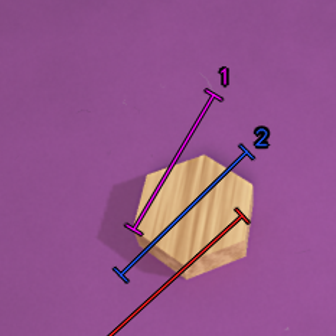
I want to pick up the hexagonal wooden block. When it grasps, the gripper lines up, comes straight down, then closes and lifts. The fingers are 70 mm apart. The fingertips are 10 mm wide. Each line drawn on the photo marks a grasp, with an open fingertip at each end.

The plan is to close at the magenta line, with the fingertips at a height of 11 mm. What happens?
A finger hits the hexagonal wooden block on the way in.
